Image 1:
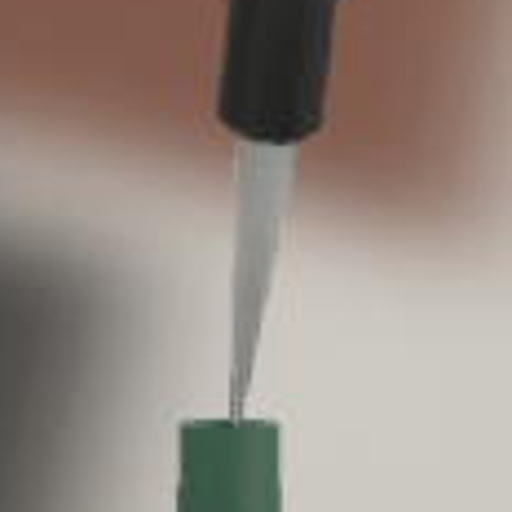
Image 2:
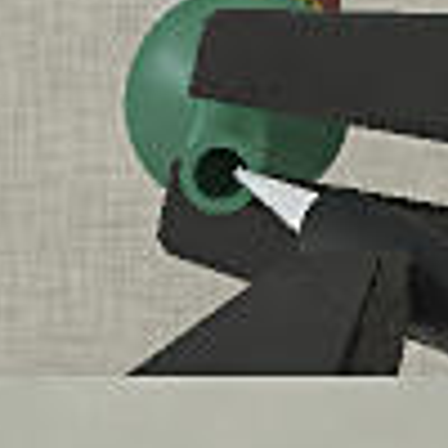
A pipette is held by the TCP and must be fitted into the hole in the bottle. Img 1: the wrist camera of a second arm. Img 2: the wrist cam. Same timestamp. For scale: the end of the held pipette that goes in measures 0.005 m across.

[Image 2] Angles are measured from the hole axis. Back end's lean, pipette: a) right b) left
a
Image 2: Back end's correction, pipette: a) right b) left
b
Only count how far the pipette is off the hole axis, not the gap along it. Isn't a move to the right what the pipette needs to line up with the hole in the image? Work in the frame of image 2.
No
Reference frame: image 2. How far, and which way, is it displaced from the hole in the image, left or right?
2.1 mm right
